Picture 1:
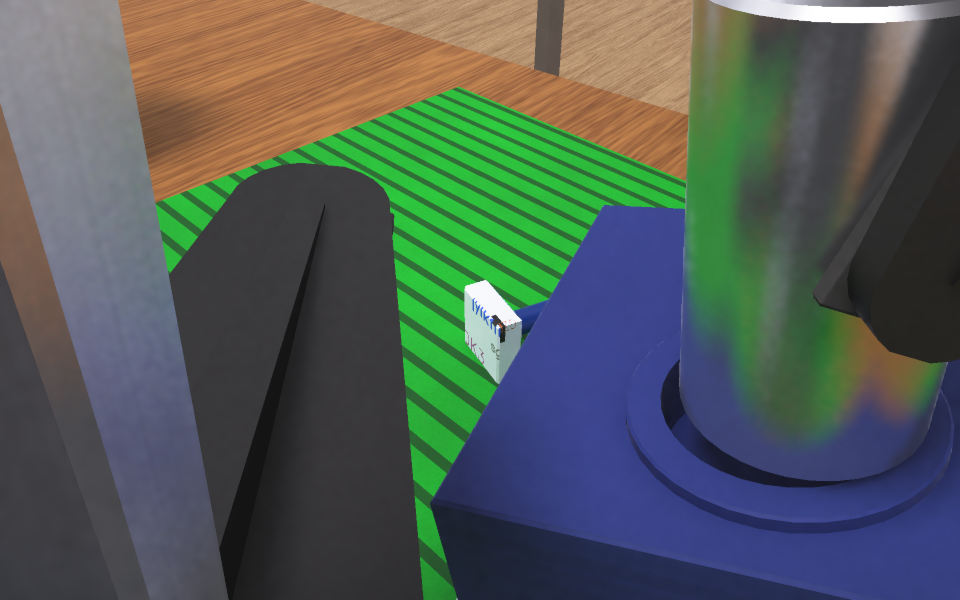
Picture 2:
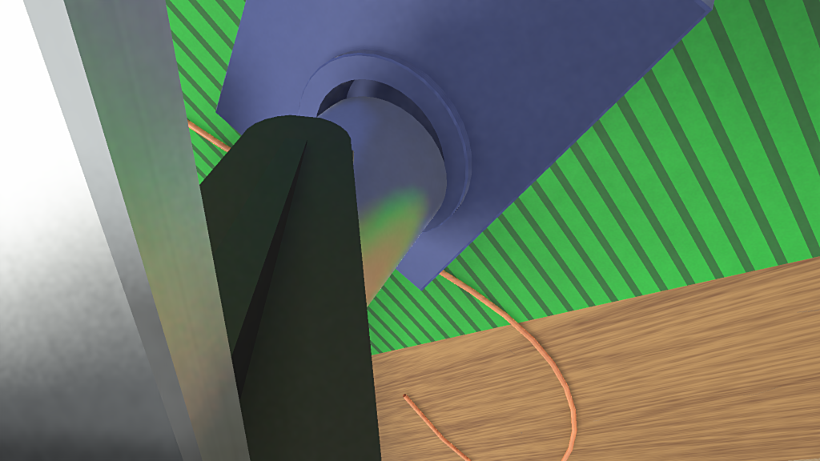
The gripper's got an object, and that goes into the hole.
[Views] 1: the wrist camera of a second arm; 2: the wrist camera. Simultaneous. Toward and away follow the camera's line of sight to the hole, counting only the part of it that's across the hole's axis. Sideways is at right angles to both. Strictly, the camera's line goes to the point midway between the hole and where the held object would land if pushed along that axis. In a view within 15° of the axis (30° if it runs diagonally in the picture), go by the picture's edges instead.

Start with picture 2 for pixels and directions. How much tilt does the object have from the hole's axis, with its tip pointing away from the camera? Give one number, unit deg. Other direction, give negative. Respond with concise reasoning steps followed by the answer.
Tip at x=378, y=167
10 mm back along its center line: x=354, y=190
If it were straight, that would be at x=353, y=188
The difference has a component of 0.1 px towards the camera
At about 3.44 px/mm, that's 0.1 / 3.44 = 0.0 mm
Its rear end leans asin(0.0 / 10) = 0° that way
Answer: 0

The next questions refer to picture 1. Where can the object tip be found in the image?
x=798, y=391

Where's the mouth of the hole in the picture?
x=779, y=399

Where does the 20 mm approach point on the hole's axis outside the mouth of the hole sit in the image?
x=786, y=280

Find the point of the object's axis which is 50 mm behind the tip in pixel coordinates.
x=854, y=22

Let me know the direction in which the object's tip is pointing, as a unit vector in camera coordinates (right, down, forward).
[0.12, 0.81, 0.57]

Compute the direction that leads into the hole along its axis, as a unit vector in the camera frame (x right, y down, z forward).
[0.16, 0.82, 0.54]

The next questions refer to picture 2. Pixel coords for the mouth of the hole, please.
x=376, y=153

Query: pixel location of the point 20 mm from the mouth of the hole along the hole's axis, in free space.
x=322, y=197

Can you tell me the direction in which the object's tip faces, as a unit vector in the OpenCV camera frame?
[0.43, -0.57, 0.70]

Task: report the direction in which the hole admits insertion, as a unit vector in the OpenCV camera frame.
[0.47, -0.53, 0.71]

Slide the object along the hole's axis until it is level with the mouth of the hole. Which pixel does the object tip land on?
x=384, y=162

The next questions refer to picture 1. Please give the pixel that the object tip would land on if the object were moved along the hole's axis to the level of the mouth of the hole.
x=797, y=404

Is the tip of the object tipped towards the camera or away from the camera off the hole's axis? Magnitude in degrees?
Away, 1°
